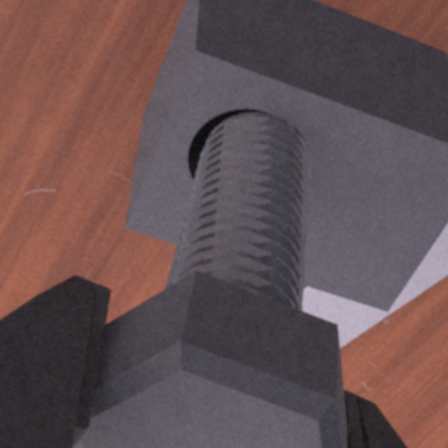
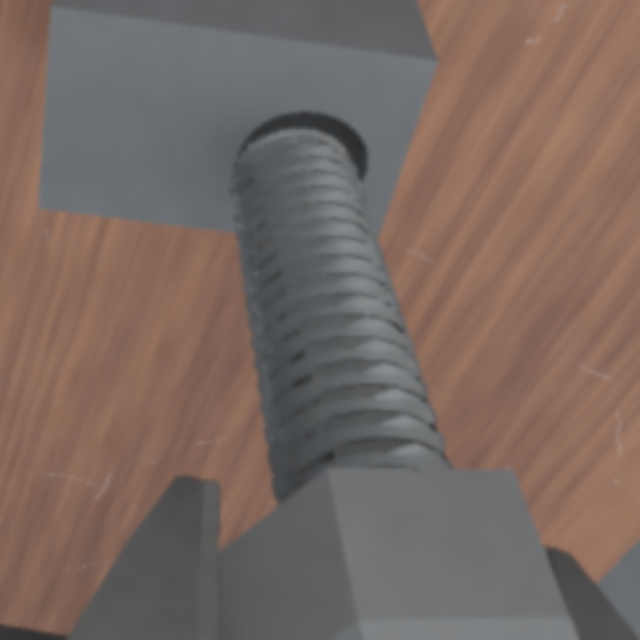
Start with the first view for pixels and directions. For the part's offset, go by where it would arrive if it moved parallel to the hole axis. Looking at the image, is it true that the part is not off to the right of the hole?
No

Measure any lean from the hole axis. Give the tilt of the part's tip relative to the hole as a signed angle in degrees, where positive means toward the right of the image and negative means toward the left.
+5.6°

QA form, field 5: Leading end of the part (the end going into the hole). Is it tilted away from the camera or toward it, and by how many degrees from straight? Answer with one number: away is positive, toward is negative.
2.2°

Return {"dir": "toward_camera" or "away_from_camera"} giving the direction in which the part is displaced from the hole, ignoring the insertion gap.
{"dir": "toward_camera"}

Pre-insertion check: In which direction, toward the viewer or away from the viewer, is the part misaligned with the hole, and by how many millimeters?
Toward the viewer, 0.7 mm

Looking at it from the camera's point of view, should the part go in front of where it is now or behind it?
behind
